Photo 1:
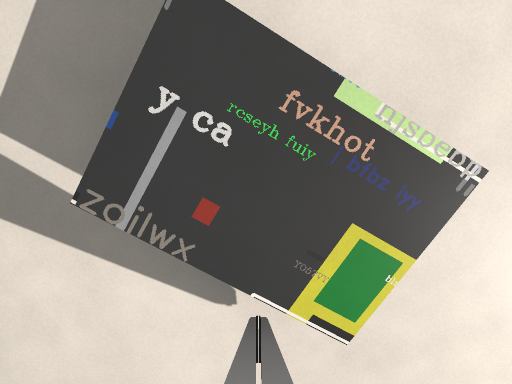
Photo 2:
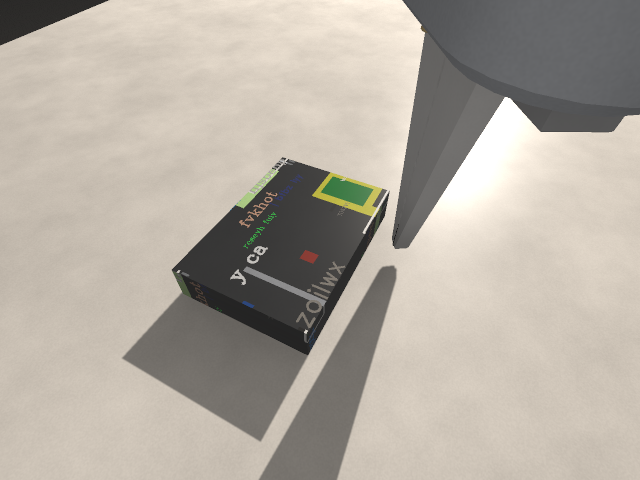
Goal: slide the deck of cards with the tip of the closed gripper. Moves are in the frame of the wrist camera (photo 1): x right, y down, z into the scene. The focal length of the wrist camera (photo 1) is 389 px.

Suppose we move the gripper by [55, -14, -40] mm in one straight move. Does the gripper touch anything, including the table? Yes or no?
Yes
